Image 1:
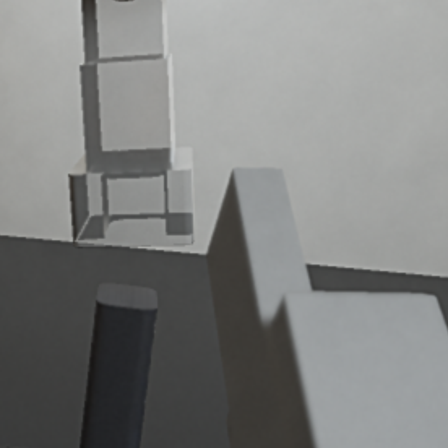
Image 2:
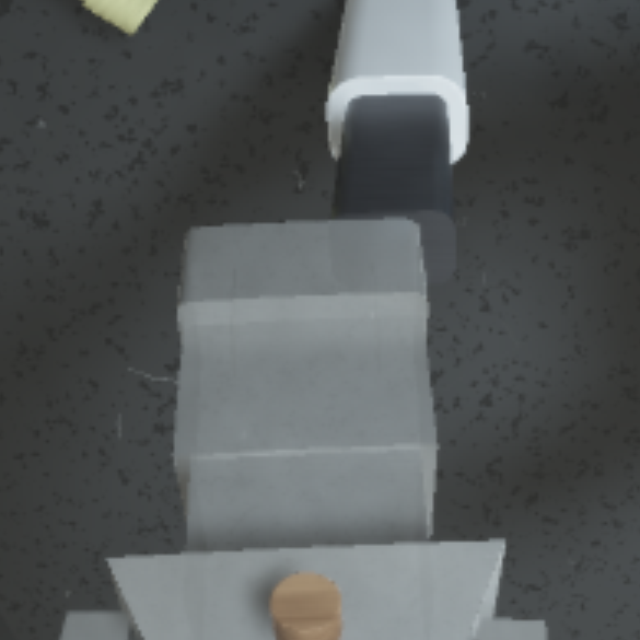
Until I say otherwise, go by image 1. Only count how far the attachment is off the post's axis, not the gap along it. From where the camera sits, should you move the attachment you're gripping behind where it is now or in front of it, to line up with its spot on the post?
In front

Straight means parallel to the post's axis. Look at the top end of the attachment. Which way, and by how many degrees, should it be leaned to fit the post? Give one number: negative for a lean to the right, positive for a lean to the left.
-9°

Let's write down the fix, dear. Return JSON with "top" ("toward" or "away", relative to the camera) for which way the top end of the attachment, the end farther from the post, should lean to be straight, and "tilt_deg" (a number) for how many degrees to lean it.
{"top": "away", "tilt_deg": 4}

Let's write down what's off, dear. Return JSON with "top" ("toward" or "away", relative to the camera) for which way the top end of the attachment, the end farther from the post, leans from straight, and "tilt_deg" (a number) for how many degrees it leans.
{"top": "toward", "tilt_deg": 4}

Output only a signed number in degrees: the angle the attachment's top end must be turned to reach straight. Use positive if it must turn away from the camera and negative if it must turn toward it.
4
